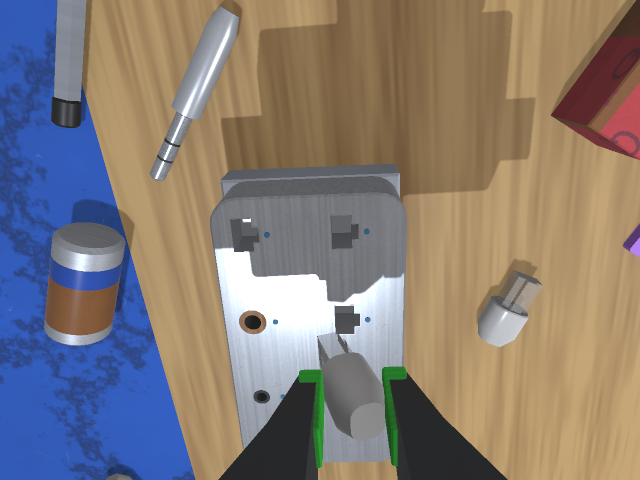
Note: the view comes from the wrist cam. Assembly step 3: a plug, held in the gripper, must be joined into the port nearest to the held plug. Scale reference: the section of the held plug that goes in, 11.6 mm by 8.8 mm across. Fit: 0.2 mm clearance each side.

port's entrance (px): (344, 320)
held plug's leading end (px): (328, 349)
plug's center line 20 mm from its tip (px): (349, 388)
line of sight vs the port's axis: 32°
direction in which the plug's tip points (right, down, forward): [-0.28, -0.32, 0.90]
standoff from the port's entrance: 24.0 mm
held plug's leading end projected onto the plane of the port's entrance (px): (329, 310)
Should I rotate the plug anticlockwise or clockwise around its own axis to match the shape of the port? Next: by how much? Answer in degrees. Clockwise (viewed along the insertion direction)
1° clockwise
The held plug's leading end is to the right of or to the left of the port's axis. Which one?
left
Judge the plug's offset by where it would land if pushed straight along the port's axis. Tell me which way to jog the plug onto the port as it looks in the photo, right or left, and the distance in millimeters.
Right, 5.5 millimeters
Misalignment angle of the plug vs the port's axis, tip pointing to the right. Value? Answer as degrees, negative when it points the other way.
-18
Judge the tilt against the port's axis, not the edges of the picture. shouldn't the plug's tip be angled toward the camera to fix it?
yes
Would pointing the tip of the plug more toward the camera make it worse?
No
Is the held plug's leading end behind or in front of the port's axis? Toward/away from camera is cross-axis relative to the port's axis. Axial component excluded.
in front
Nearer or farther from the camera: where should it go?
farther
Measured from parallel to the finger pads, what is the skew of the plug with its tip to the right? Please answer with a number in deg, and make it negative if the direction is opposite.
-18
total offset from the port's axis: 7.0 mm
